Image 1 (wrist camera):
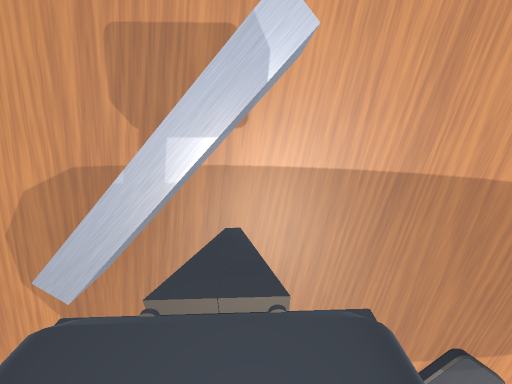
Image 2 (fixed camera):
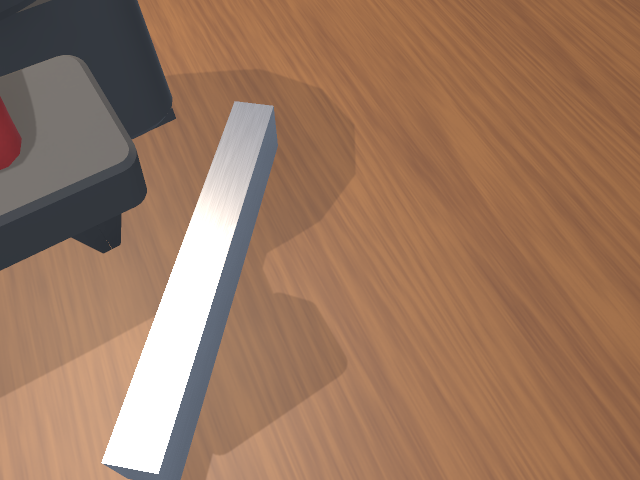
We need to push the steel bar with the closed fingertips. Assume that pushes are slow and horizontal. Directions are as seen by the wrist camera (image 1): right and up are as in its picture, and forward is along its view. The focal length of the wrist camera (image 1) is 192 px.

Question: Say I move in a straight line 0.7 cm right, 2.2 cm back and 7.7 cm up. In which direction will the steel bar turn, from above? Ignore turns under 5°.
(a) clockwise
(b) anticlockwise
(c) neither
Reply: b
